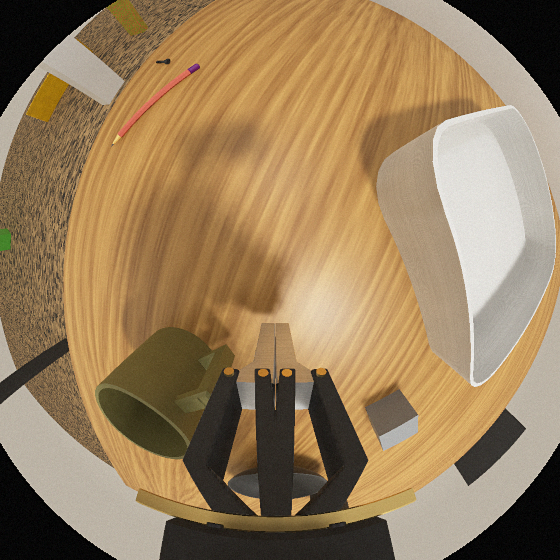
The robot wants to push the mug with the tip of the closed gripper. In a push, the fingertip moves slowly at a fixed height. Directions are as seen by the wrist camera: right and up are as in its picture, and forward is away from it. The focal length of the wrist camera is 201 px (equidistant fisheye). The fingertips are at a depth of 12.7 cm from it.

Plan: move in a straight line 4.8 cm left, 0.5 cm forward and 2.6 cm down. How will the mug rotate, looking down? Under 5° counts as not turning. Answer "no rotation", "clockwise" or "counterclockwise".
no rotation

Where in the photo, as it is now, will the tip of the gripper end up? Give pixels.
(209, 366)

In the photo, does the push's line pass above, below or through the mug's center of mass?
Through it
